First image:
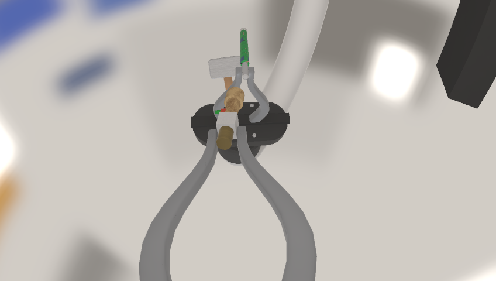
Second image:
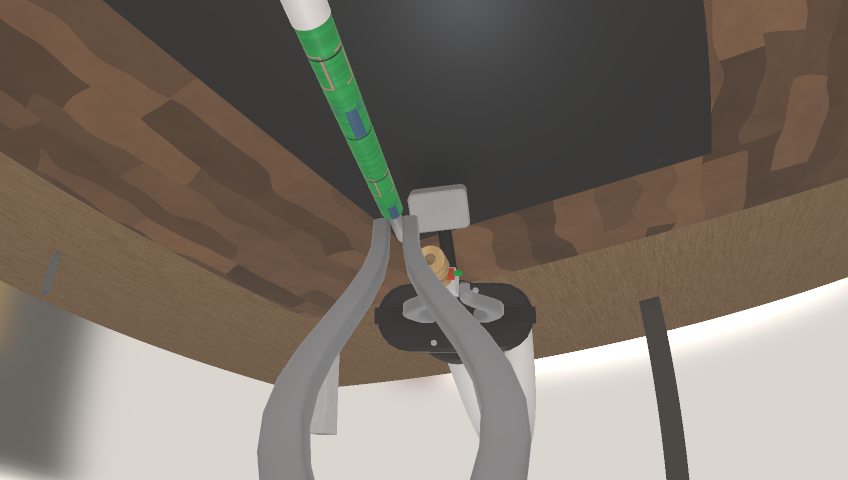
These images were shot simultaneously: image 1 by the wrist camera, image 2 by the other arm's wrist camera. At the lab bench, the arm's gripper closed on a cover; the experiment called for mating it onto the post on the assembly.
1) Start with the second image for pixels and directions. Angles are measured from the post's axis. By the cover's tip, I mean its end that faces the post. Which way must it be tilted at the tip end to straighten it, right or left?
right

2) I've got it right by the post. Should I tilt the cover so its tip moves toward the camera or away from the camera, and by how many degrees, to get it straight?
Tip toward the camera, 3°

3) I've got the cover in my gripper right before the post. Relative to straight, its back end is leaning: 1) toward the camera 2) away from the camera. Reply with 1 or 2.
1

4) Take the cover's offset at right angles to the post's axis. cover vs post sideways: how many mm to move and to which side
7 mm, left

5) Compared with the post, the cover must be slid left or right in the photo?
Left

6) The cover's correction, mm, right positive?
-7 mm

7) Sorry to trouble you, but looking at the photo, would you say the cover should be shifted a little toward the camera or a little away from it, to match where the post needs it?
away

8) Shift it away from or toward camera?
Away

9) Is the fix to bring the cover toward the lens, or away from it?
Away from the lens, 4 mm.
